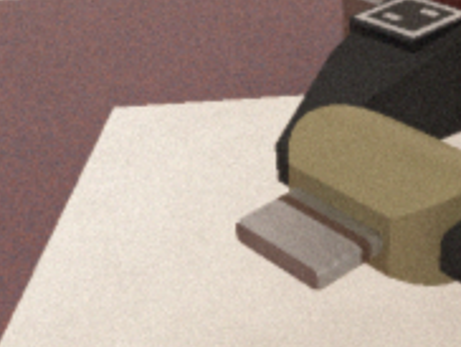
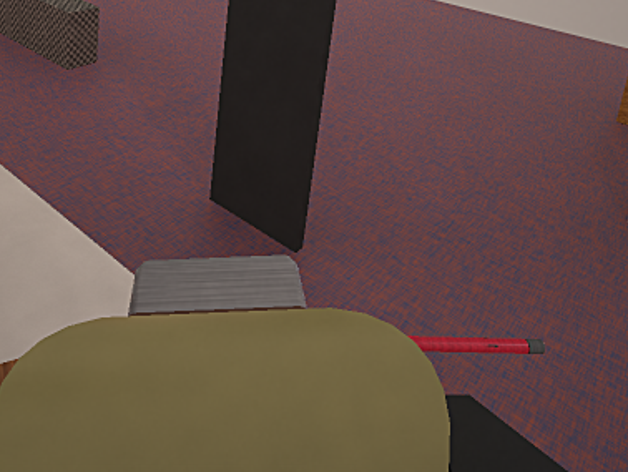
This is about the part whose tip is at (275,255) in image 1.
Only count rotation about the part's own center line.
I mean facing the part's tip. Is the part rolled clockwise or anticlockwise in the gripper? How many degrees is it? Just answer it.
1.5° clockwise

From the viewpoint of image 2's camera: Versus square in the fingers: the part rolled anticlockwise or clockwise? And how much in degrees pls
1.5° anticlockwise

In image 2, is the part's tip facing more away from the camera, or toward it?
Away

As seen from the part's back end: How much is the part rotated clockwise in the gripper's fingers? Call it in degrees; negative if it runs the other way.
-1.5
